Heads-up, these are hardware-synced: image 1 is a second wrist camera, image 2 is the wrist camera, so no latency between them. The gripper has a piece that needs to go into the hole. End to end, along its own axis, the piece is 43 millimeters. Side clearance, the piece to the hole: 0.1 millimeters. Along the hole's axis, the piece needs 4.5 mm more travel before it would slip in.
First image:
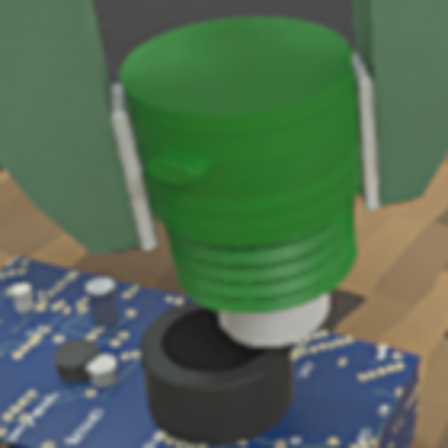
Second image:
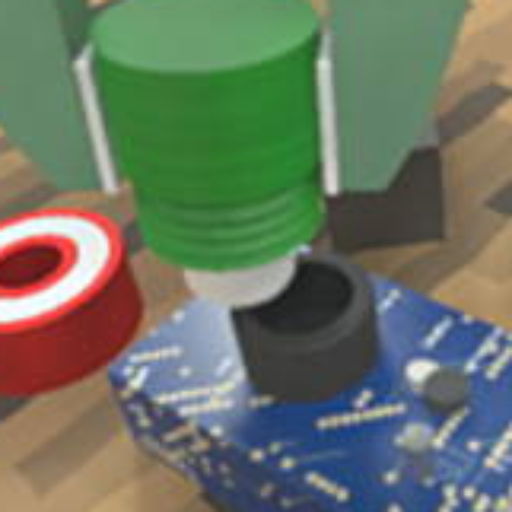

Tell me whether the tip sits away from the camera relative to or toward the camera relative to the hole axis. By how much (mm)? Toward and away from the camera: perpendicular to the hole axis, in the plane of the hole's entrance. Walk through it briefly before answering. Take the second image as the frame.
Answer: The second image: tip at (240, 272), hole at (301, 296)
The first image: tip at (275, 311), hole at (216, 337)
Let g be the gap along the axis, d the offset away from the second image's camera, and s the offset to the right in the second image
s ≈ -8.4 mm
In the second image it looks 5.6 mm out along the axis: 0.75 g + 0.67 d + 0.03 s = 5.6
In the first image it looks 2.9 mm out along the axis: 0.78 g - 0.59 d - 0.19 s = 2.9
Solving: g = 4.5 mm, d = 3.7 mm
Answer: 3.7 mm away
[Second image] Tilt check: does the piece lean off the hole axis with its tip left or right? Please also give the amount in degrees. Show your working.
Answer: Tip at (240, 272)
30 mm back along its center line: (218, 105)
If it were straight, that would be at (200, 110)
The difference has a component of 18.5 px right
At about 7.34 px/mm, that's 18.5 / 7.34 = 2.5 mm
Its top leans asin(2.5 / 30) = 5° that way, so its tip points left
Answer: 5° left
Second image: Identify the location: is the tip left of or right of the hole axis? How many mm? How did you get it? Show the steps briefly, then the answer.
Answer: Tip at (240, 272), hole at (301, 296)
Gap along the axis ≈ 4.5 mm
Pushed straight in, it lands at (246, 293)
Its miss has a component of 53.4 px left
Scale that way ≈ 6.33 px/mm
Offset = 53.4 / 6.33 = 8.4 mm
Answer: 8.4 mm left
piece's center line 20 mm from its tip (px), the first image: (260, 205)
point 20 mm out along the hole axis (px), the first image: (206, 229)
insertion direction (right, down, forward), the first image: [-0.06, 0.85, 0.53]
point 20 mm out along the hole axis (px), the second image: (281, 196)
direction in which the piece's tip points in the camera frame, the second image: [0.00, 0.83, 0.56]
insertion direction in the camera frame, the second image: [0.07, 0.81, 0.59]
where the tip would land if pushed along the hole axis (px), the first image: (276, 333)
